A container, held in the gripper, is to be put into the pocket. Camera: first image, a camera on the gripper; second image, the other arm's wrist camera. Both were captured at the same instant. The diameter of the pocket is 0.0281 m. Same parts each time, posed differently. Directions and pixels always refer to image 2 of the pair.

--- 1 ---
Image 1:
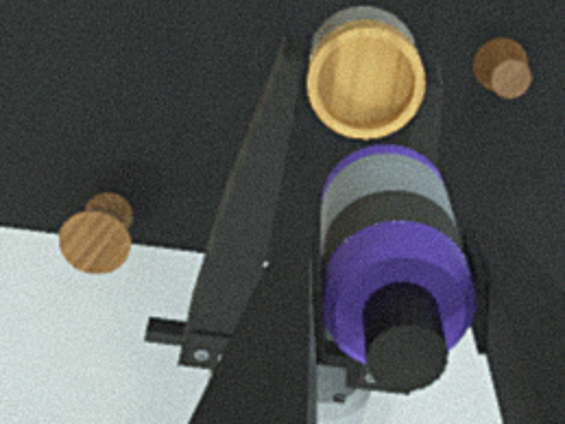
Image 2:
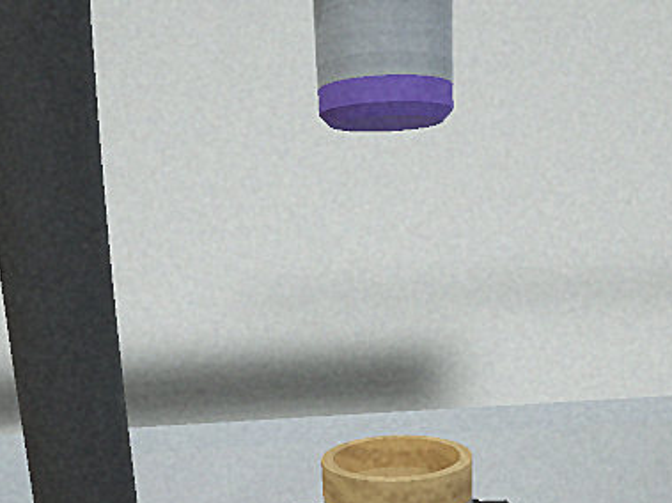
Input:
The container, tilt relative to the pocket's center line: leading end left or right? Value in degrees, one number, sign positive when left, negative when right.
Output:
0
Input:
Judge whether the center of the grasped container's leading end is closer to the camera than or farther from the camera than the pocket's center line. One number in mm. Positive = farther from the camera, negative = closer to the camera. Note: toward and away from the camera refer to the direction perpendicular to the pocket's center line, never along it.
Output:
0
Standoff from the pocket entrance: 68 mm

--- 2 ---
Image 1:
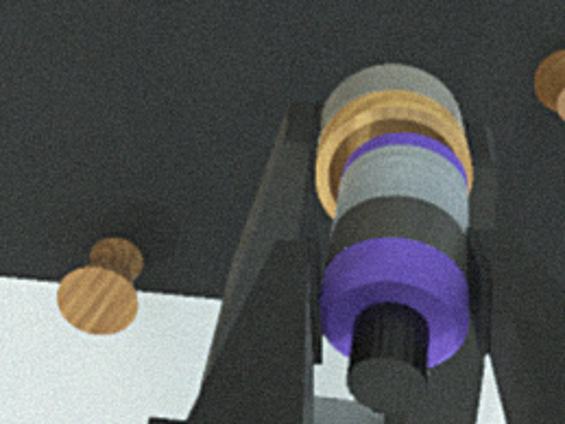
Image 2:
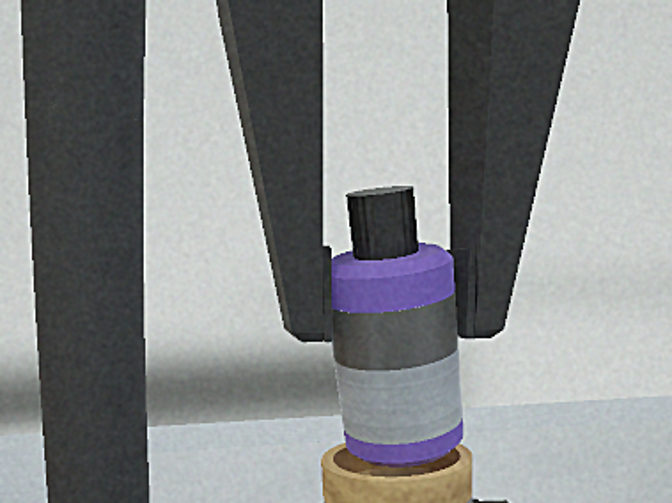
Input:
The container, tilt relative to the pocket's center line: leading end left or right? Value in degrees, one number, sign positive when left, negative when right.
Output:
-4
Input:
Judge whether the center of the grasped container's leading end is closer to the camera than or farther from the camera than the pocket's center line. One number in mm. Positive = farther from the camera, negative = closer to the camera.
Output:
1
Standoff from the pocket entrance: 2 mm

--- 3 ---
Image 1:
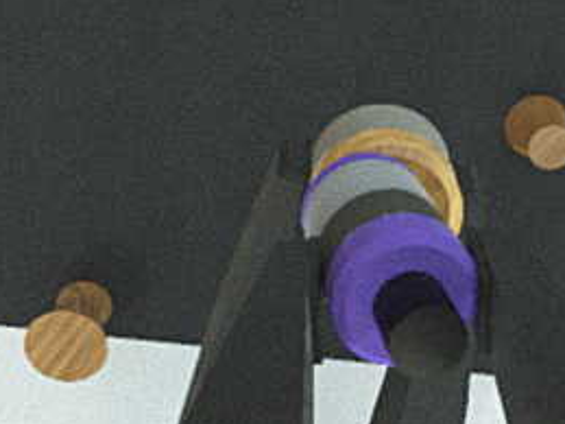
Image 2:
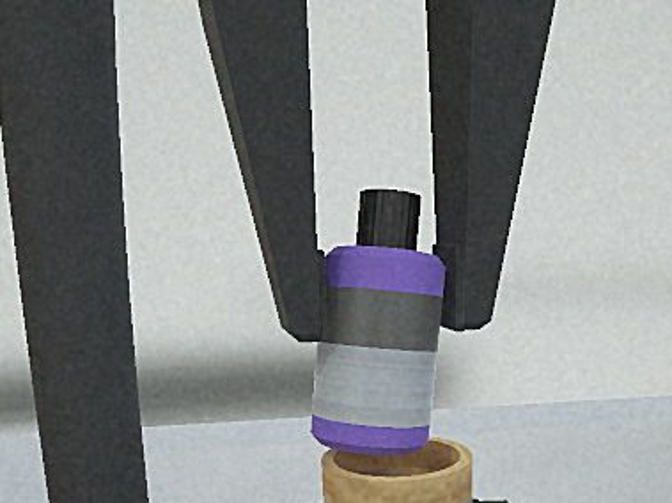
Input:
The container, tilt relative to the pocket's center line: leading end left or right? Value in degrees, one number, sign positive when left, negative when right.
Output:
7
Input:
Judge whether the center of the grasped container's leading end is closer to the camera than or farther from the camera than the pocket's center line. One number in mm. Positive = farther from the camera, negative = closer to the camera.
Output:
2
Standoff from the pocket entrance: 2 mm

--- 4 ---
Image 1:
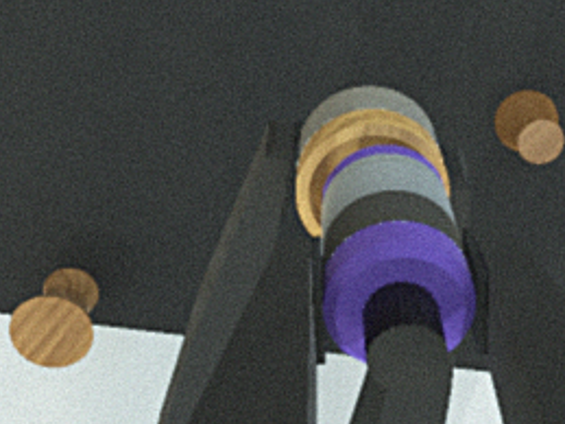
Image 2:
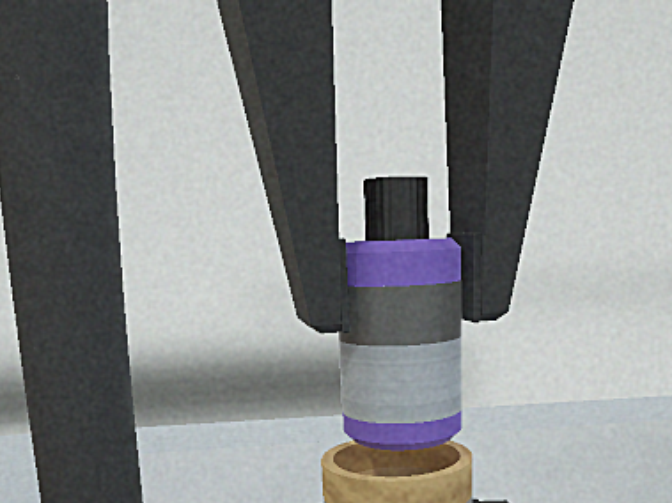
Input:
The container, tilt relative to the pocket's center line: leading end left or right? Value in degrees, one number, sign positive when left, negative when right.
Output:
0
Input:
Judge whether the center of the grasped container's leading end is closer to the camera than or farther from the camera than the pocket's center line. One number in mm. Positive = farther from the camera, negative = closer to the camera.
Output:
2
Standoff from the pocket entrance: 4 mm

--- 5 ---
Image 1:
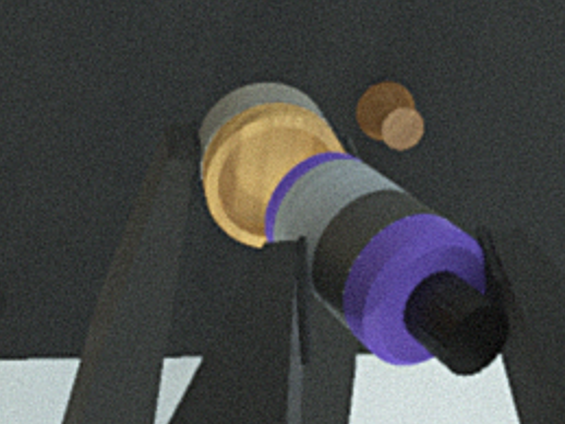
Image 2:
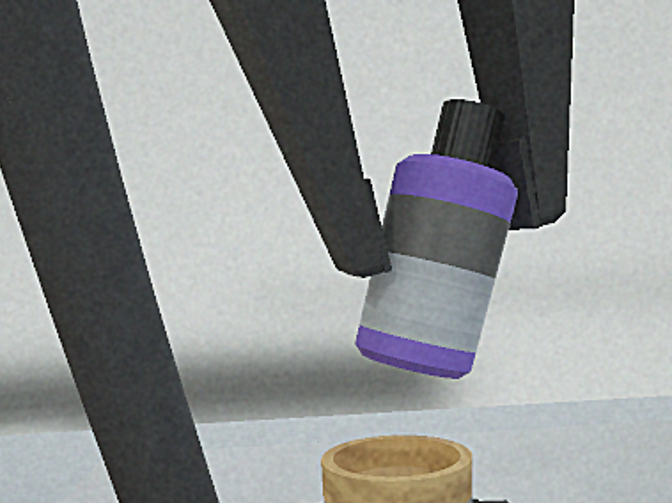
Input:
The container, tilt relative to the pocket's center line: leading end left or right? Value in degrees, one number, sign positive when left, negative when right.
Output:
15
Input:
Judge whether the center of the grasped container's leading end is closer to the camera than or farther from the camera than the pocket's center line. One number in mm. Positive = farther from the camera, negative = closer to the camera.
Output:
4
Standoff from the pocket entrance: 19 mm
